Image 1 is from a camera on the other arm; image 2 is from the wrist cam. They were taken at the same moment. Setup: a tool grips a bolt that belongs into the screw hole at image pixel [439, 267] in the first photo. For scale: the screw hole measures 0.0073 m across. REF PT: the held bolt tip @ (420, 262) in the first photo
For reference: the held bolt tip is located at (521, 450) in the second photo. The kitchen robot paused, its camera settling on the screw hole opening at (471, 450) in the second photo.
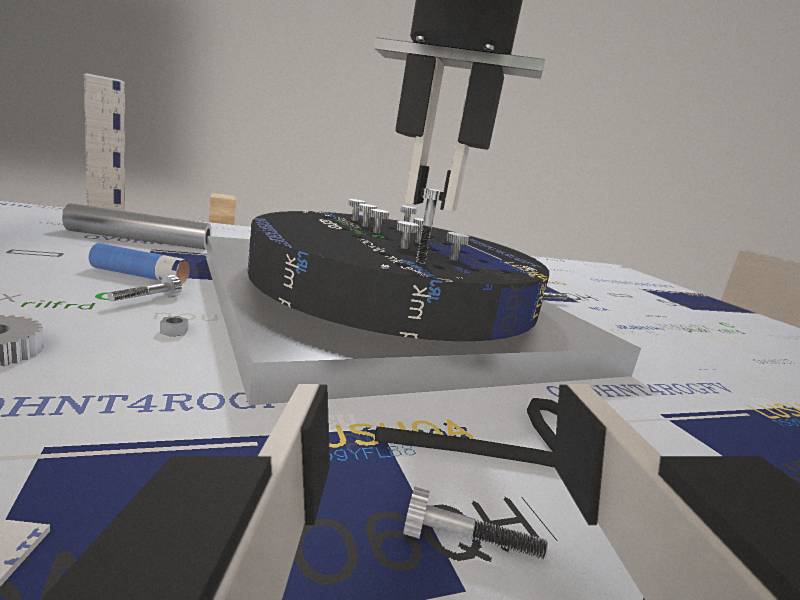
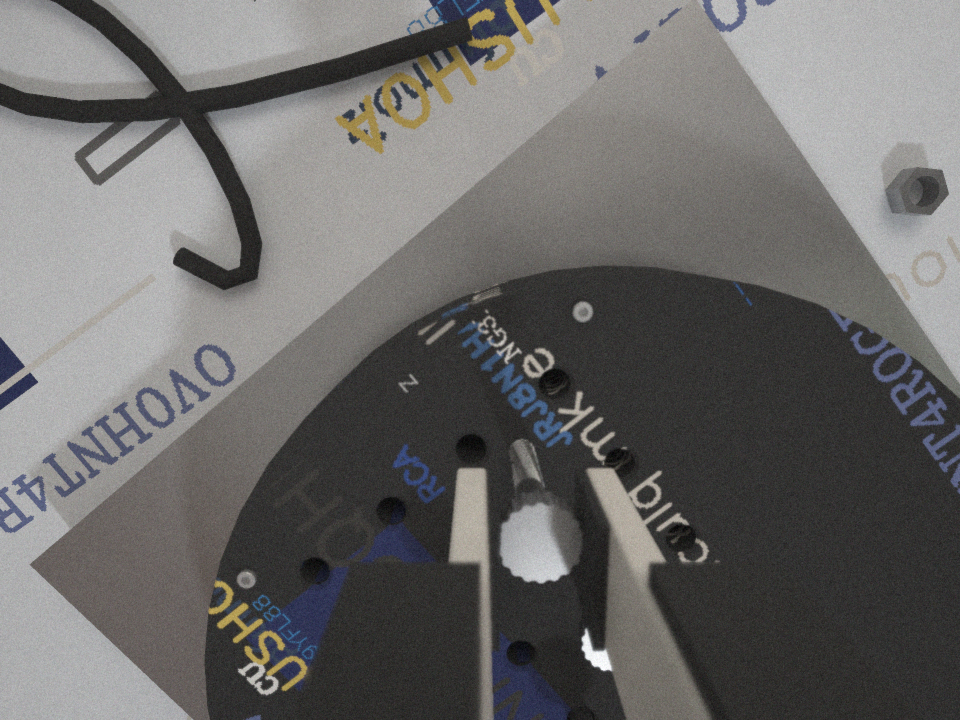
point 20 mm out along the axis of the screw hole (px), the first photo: (446, 234)
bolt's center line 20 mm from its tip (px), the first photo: (426, 229)
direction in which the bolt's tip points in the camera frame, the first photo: [-0.16, 0.95, 0.28]
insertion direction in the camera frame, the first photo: [-0.17, 0.94, 0.29]
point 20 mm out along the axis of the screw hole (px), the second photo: (469, 484)
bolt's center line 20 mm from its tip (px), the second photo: (529, 486)
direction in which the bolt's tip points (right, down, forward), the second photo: [-0.01, -0.21, 0.98]
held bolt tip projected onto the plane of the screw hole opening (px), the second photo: (521, 450)
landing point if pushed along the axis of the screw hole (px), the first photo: (420, 262)
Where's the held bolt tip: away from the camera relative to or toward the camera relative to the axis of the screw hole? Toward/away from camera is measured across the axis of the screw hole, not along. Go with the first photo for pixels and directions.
away
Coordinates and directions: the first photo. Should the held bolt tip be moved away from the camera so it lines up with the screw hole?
no
